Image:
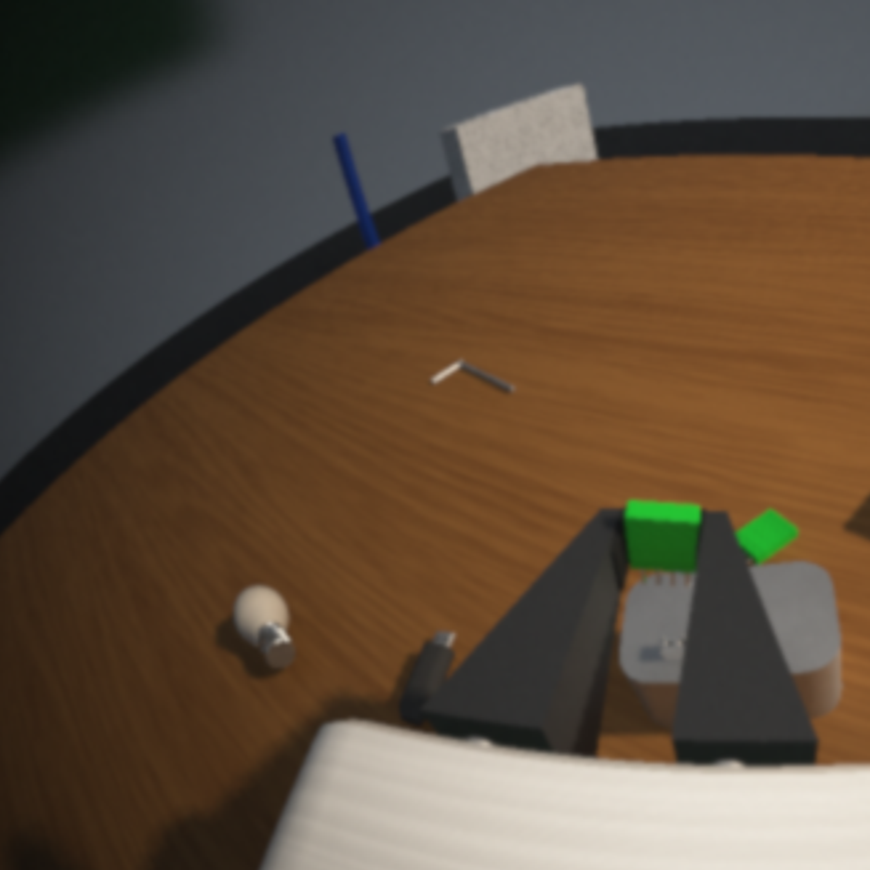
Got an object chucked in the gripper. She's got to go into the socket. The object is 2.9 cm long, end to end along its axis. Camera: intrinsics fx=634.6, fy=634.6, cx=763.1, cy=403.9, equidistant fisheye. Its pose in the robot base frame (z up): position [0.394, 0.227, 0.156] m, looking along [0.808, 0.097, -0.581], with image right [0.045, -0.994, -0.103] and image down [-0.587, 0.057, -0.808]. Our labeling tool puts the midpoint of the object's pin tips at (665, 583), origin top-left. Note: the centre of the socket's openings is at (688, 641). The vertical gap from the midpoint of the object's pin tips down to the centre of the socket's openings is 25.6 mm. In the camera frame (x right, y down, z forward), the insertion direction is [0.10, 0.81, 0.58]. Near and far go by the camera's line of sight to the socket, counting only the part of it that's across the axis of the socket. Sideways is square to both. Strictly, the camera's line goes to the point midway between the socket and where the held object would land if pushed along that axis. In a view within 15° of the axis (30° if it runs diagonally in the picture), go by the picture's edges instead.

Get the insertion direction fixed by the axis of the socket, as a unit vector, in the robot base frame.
[0.00, 0.00, -1.00]
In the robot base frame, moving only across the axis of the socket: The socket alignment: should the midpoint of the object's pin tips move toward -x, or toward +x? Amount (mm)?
0.0 mm
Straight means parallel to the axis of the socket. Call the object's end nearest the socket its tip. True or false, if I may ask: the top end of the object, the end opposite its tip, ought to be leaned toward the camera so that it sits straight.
False
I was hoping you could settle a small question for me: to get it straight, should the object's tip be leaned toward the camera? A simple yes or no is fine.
Yes
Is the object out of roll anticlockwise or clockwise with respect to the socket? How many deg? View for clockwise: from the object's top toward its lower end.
Clockwise, 2 deg
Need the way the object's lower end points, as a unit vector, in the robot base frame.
[0.12, 0.20, -0.97]
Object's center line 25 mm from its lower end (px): (663, 522)
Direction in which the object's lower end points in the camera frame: [-0.10, 0.73, 0.68]
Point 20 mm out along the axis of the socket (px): (673, 597)
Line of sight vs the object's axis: 31 deg
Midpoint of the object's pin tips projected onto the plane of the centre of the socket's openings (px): (686, 641)
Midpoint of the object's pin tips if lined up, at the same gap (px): (668, 583)
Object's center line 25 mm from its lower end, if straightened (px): (641, 510)
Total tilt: 14 deg
